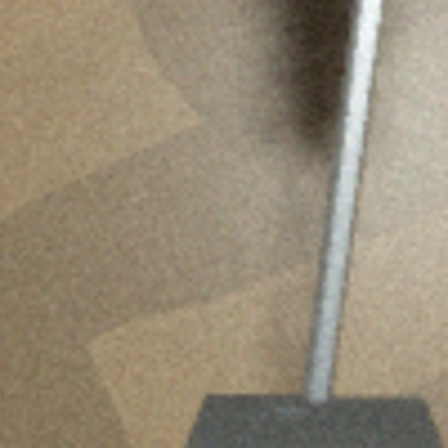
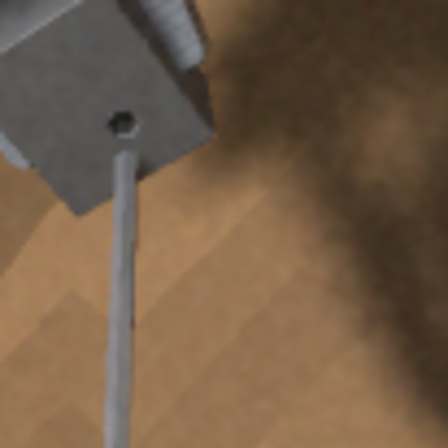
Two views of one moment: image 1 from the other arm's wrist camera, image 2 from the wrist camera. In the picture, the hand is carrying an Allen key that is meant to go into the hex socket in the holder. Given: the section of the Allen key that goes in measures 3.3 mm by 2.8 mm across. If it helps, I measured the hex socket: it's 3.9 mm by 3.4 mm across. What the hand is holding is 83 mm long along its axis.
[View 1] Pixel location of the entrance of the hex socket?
(291, 411)
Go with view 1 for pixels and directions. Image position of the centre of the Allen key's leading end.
(316, 400)
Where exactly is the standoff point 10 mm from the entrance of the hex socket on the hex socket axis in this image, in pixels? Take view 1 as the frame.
(292, 313)
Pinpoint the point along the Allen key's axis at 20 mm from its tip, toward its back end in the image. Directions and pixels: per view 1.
(342, 207)
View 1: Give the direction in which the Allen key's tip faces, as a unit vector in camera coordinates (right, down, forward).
[-0.14, 0.98, 0.14]
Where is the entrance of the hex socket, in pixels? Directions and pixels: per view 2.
(123, 124)
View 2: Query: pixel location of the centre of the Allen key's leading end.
(127, 158)
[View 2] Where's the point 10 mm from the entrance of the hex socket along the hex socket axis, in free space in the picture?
(127, 165)
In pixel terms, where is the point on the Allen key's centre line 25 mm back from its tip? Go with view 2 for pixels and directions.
(122, 282)
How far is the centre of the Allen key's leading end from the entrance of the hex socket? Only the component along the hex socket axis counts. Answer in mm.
0 mm
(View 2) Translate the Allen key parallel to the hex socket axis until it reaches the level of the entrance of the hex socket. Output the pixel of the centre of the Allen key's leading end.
(127, 157)
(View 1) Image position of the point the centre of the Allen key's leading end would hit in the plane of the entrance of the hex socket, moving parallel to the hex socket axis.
(316, 403)
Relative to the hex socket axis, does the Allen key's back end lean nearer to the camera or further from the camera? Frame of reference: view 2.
Further
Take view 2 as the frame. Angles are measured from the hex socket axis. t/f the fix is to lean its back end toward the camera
true
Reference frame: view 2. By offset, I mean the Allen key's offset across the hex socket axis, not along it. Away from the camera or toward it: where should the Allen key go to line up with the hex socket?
Toward it
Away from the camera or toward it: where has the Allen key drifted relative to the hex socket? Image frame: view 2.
Away from it
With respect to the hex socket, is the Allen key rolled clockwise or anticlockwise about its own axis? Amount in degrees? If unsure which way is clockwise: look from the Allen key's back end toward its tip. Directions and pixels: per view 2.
Hard to tell from this view: somewhere between 63 degrees clockwise and 14 degrees clockwise. A closer look or another angle would help.
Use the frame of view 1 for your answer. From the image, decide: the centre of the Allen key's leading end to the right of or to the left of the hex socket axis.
Right
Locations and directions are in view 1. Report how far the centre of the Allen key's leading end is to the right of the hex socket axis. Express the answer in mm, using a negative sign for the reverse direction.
3
